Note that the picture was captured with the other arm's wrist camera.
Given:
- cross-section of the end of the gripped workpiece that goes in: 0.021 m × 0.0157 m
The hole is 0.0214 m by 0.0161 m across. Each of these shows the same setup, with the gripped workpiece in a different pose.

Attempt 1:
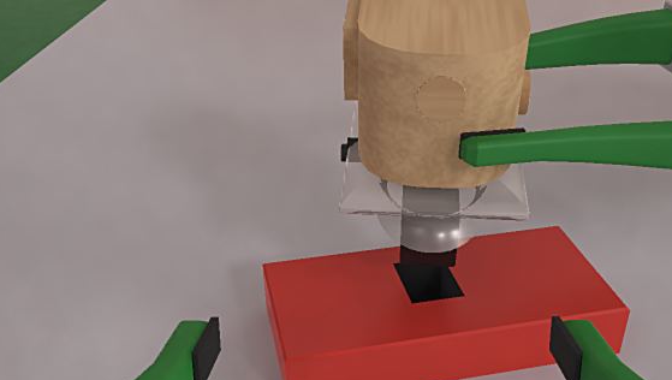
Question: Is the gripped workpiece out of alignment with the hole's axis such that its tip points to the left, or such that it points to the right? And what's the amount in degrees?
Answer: 0.8° left
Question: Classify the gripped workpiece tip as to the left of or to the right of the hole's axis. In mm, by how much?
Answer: 0.7 mm left
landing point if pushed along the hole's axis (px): (425, 275)

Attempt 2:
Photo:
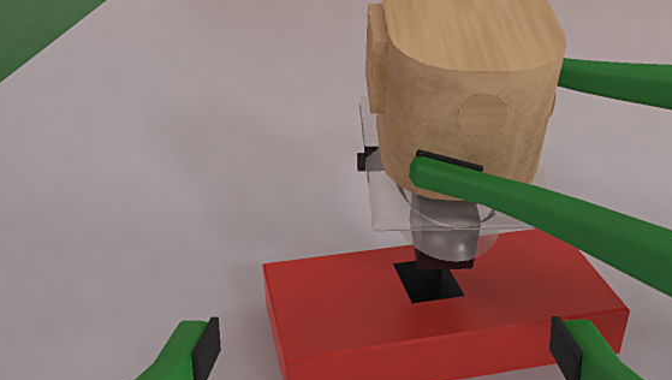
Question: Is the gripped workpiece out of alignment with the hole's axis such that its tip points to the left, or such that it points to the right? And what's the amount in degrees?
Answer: 3.1° left
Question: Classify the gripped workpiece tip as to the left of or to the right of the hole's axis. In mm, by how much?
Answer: 2.9 mm right
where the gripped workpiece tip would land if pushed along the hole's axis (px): (437, 280)

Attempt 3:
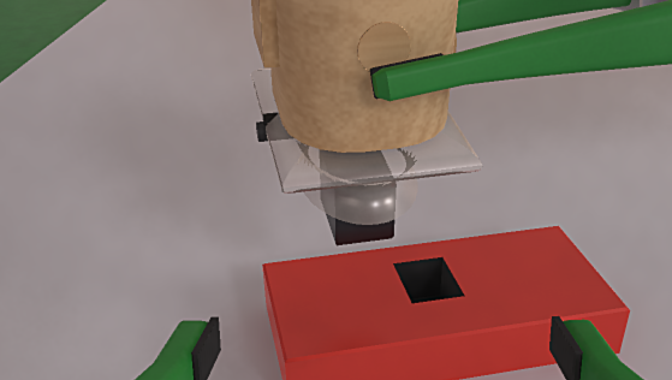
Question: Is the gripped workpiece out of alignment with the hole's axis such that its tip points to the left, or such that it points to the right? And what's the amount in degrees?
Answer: 1.3° left
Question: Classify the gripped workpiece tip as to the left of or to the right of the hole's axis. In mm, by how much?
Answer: 20.9 mm left
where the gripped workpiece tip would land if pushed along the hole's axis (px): (357, 294)

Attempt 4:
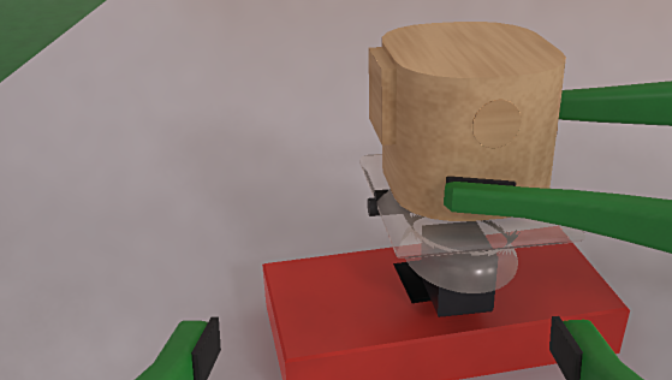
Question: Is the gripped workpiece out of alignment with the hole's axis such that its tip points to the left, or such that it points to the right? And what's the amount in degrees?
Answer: 1.1° right
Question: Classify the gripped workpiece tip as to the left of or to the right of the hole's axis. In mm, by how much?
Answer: 8.4 mm right
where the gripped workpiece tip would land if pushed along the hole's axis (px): (454, 304)

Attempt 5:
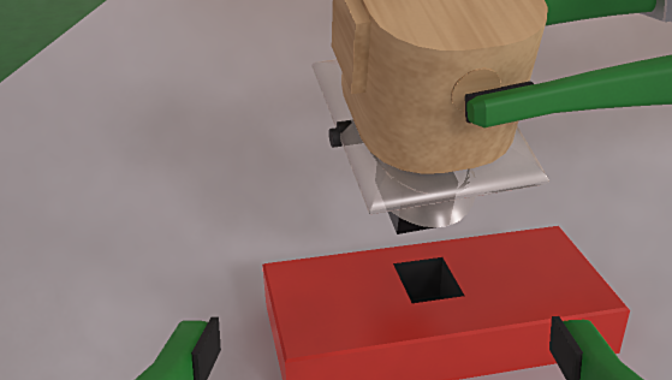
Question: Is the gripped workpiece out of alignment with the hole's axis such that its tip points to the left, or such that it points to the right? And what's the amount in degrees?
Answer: 4.9° left
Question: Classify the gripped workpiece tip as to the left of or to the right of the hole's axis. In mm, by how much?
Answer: 5.9 mm left
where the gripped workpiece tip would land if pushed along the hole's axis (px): (408, 268)

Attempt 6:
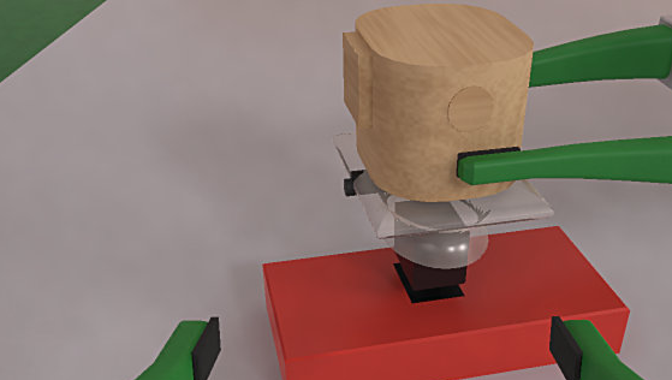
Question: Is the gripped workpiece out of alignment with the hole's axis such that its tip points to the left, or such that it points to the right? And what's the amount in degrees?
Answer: 0.0°
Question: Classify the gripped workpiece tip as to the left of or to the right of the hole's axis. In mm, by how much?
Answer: 0.0 mm
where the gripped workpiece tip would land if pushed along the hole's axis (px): (427, 279)

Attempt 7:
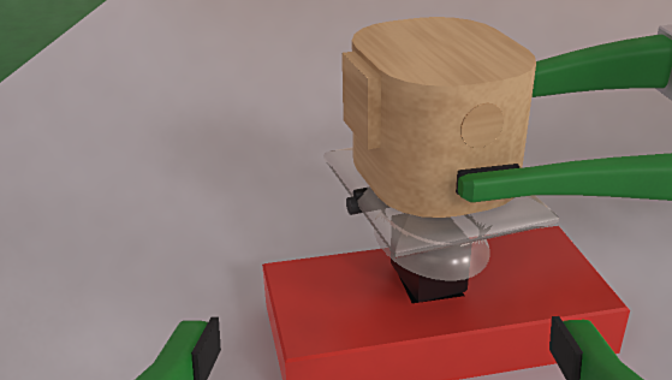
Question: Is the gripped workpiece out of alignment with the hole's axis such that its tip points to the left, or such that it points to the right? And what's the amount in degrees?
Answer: 0.2° left
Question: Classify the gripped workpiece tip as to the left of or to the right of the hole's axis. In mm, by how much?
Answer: 0.0 mm
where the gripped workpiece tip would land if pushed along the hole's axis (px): (427, 279)

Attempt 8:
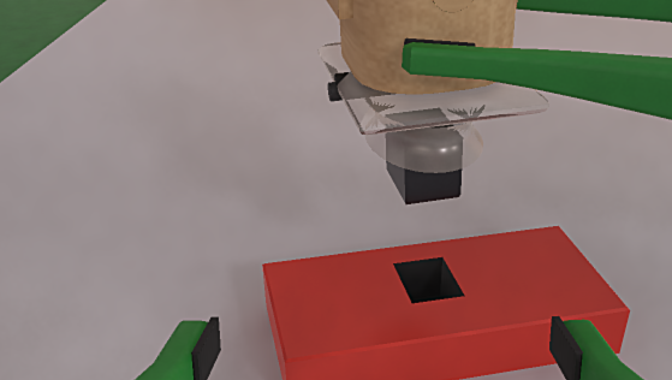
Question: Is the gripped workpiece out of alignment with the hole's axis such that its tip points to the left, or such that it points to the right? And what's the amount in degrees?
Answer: 2.0° right
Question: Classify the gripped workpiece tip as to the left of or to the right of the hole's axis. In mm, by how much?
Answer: 3.0 mm left
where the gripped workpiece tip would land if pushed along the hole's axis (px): (418, 271)
